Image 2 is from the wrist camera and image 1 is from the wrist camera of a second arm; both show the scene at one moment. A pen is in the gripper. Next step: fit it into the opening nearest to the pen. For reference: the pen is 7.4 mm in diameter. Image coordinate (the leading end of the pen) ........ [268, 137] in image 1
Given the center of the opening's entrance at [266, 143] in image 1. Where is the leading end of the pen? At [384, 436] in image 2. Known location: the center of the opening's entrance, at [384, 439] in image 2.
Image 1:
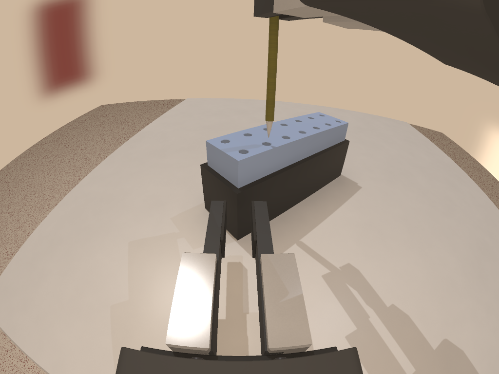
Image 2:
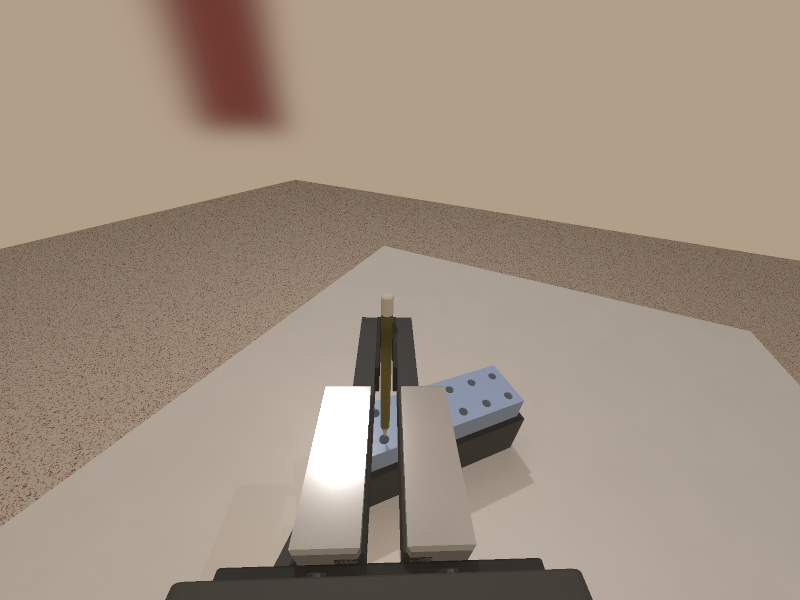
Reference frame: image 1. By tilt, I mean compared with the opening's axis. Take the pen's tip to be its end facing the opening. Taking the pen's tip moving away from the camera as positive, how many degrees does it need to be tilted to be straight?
2°
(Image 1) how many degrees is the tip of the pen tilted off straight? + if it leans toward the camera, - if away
+2°
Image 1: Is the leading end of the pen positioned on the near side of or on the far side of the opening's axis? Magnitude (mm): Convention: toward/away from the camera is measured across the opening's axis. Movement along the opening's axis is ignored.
Near side, 1.2 mm
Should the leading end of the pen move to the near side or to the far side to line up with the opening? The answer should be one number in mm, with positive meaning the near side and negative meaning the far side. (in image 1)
-1.2
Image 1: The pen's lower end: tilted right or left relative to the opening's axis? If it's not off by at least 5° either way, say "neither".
neither
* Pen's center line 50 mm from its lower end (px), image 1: [271, 81]
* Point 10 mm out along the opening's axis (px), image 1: [267, 133]
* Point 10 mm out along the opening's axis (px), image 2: [384, 432]
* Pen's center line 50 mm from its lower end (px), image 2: [385, 398]
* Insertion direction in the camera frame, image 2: [-0.04, 0.82, 0.56]
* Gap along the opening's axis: 6.7 mm
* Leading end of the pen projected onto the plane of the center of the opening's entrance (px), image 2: [384, 441]
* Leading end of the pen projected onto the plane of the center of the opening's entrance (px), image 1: [268, 144]
